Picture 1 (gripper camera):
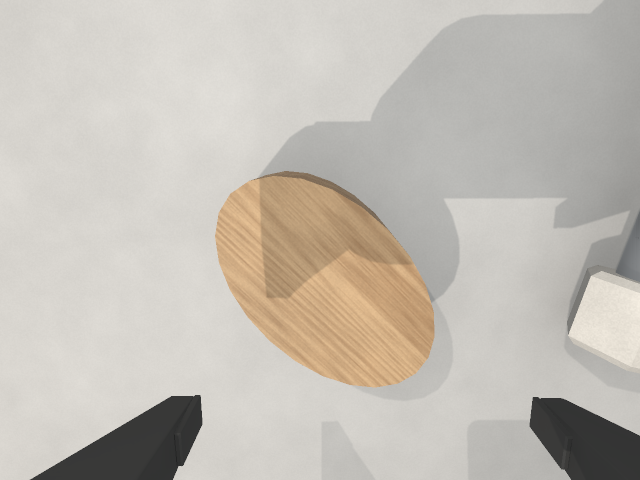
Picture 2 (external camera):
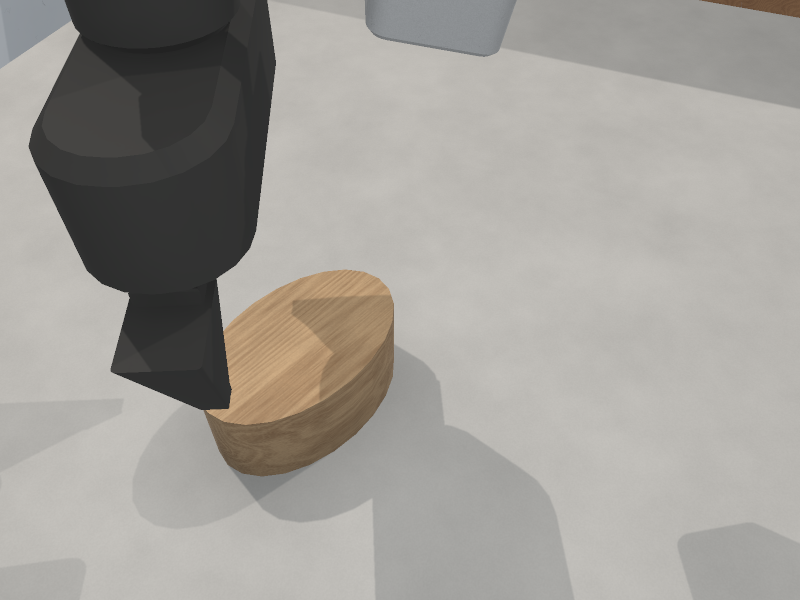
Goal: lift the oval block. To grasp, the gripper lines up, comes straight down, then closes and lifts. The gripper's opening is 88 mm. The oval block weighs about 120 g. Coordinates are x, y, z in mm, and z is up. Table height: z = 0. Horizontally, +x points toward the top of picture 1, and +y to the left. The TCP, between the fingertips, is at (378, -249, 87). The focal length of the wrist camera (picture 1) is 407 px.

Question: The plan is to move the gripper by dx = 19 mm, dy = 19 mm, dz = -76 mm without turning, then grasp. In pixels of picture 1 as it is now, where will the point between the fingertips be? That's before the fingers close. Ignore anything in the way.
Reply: (307, 265)

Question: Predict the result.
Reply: A finger hits the oval block on the way in.
